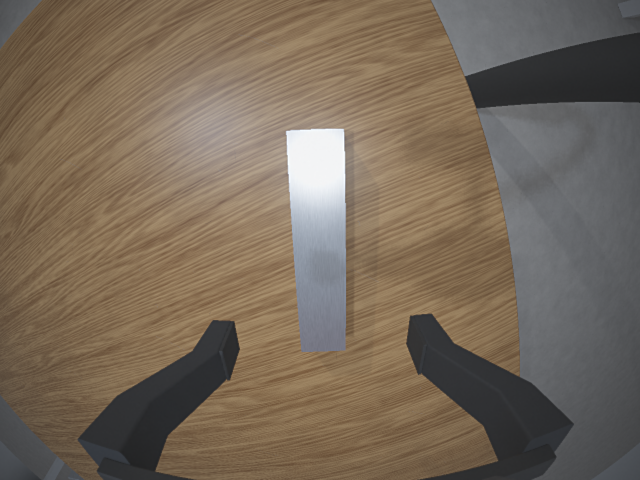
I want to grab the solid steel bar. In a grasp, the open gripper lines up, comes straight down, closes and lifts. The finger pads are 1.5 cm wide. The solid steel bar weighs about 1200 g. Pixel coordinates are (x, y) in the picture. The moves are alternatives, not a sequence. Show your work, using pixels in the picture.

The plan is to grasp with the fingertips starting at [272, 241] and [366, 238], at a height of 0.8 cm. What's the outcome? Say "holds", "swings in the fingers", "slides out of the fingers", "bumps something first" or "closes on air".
Way in: clear.
The fingers overlap it by 1.6 cm from their tips.
Width at the pads: 3.6 cm
Once gripped, the pads press on it head-on.
Weight: about 1200 g
Center of mass: [319, 249], 0.6 cm horizontally from the middle of where it's gripped
The pads can hold that.
Answer: holds

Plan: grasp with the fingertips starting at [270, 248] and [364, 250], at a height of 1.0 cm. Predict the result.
Way in: clear.
The fingers overlap it by 1.3 cm from their tips.
Width at the pads: 3.7 cm
Once gripped, the pads press on it head-on.
Weight: about 1200 g
Center of mass: [319, 249], 0.1 cm horizontally from the middle of where it's gripped
The pads can hold that.
Answer: It's held firmly, and lifts cleanly.
